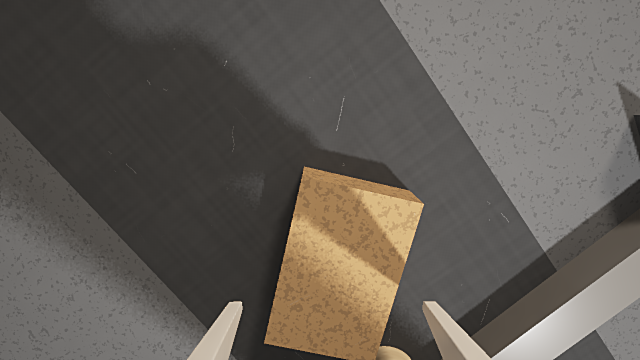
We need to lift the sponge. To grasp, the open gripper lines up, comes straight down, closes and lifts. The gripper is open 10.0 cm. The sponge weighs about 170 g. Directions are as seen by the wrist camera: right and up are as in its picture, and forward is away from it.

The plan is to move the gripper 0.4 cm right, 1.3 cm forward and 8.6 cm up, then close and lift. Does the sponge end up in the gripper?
No

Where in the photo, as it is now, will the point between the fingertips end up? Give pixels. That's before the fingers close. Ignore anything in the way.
(338, 153)

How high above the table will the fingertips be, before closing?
0.7 cm

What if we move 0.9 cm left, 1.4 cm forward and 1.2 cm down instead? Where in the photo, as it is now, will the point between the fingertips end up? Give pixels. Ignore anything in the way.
(316, 317)

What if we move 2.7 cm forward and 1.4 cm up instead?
(331, 268)

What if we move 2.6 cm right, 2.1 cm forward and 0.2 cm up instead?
(373, 289)

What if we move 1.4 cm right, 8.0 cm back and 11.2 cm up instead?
(386, 47)

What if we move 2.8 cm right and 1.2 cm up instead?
(384, 283)

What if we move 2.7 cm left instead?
(284, 305)
